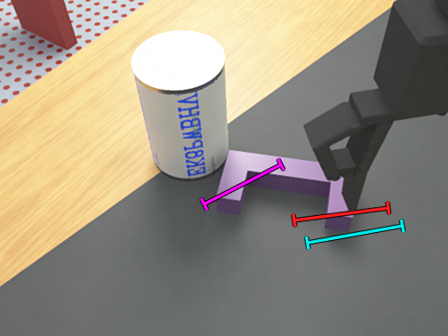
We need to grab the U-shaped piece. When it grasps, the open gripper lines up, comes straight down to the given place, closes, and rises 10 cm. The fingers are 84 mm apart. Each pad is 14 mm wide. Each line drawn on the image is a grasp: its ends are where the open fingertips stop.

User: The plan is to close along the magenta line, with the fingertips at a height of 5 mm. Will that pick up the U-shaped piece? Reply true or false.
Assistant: false
